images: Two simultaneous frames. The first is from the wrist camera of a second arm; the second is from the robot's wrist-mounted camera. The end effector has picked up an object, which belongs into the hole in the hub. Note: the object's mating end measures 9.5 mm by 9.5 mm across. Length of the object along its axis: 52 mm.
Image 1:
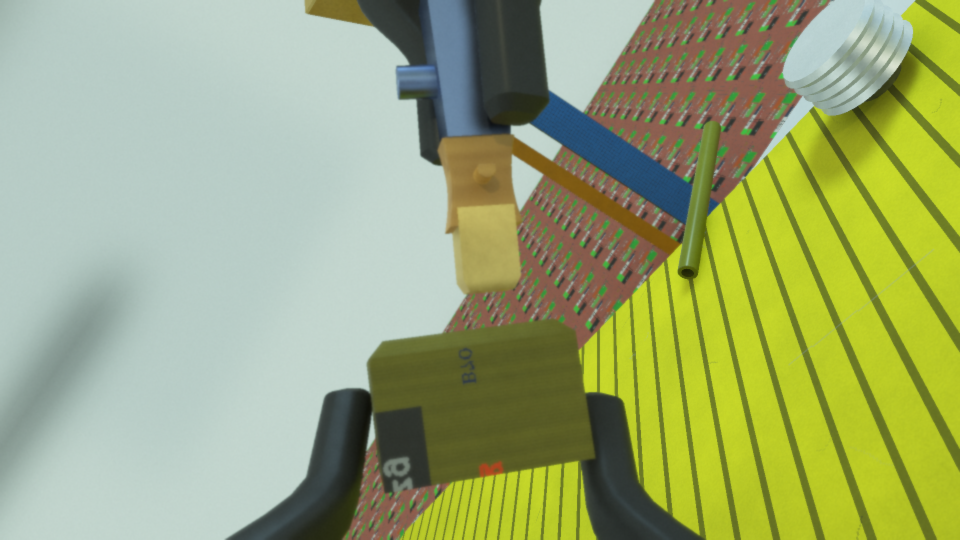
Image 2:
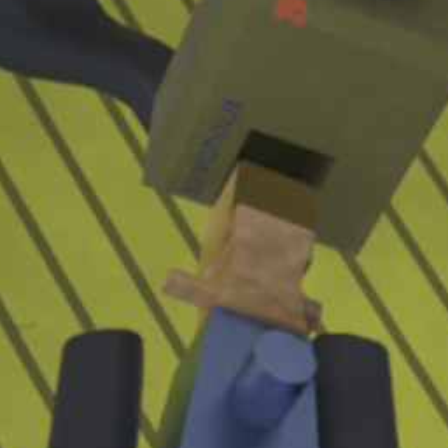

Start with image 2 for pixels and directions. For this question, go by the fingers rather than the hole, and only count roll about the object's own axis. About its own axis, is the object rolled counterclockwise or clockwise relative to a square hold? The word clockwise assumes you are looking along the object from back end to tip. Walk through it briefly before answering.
Across its tip, its midline runs from (232, 183) to (293, 207)
Square in the fingers, that would run from (229, 193) to (296, 198)
So it's rolled about 21° clockwise
Answer: Clockwise

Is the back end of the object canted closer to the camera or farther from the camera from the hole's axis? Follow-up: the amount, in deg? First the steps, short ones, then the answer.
If it were straight, the object would be seen about 37° from end-on
It's seen about 38° from end-on
Its back end leans 38 - 37 = 1° farther from the camera, so its tip points closer to the camera
Answer: 1 degree farther

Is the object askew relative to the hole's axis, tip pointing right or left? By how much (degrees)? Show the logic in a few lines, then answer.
Tip at (262, 195)
30 mm back along its center line: (237, 389)
If it were straight, that would be at (257, 386)
The difference has a component of 20.1 px left
At about 10.58 px/mm, that's 20.1 / 10.58 = 1.9 mm
Its back end leans asin(1.9 / 30) = 4° that way, so its tip points right
Answer: 4 degrees right

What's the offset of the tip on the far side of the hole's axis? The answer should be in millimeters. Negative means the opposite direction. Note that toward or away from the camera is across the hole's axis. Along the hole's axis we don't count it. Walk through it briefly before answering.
Image 2: tip at (262, 195), hole at (275, 178)
Image 1: tip at (488, 291), hole at (500, 328)
Let g be the gap along the axis, d the offset away from image 2's camera, and s the offset to the right in image 2
s ≈ -1.5 mm
In image 2 it looks 2.0 mm out along the axis: 0.59 g + 0.81 d + 0.01 s = 2.0
In image 1 it looks 6.5 mm out along the axis: 1.0 g - 0.02 d - 0.04 s = 6.5
Solving: g = 6.4 mm, d = -2.2 mm
Answer: -2.2
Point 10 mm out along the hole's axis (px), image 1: (492, 271)
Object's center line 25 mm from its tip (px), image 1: (475, 146)
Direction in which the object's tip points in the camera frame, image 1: [0.09, 0.99, -0.08]
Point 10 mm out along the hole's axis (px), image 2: (275, 230)
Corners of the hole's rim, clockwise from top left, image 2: (250, 128), (336, 158), (299, 225), (216, 197)
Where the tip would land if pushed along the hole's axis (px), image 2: (263, 163)
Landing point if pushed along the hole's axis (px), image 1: (494, 328)
